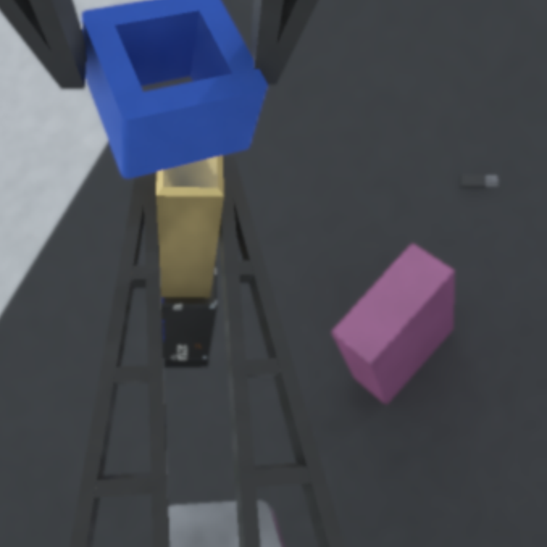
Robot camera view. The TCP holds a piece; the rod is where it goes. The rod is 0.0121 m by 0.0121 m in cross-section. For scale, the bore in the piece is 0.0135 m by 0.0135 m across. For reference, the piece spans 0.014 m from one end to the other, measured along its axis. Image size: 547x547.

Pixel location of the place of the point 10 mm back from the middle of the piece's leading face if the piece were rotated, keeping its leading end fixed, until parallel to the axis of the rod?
x=166, y=70
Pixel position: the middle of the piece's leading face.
x=166, y=113
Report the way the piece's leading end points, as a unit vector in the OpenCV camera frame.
[-0.12, 0.50, 0.86]
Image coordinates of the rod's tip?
x=190, y=164
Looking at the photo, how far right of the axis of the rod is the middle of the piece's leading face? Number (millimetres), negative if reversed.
-4.2
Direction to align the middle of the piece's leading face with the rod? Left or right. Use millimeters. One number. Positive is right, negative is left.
4.2
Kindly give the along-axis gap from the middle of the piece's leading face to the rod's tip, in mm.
12.6 mm
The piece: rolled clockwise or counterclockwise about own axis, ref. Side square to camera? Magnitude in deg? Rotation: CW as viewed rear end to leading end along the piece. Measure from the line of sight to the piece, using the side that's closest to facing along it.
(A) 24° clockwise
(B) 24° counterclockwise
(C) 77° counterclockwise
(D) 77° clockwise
B
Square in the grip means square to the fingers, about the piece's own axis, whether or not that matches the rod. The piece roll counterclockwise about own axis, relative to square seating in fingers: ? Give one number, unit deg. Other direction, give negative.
20
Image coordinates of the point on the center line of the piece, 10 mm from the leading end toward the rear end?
x=170, y=70
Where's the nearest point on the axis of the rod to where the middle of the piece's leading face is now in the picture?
x=192, y=120
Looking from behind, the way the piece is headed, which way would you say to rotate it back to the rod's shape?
Clockwise.
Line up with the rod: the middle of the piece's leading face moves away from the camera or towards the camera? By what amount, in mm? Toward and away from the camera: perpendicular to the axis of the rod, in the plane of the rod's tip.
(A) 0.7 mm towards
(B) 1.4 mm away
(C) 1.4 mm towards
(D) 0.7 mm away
C
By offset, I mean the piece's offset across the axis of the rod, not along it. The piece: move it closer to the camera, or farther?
Closer
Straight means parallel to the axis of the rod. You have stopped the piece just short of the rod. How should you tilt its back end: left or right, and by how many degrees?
Left, 4°
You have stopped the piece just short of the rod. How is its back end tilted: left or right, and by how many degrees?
Right, 4°
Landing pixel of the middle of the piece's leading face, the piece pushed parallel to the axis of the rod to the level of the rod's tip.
x=167, y=158
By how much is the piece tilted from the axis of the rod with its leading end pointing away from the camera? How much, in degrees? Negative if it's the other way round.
0
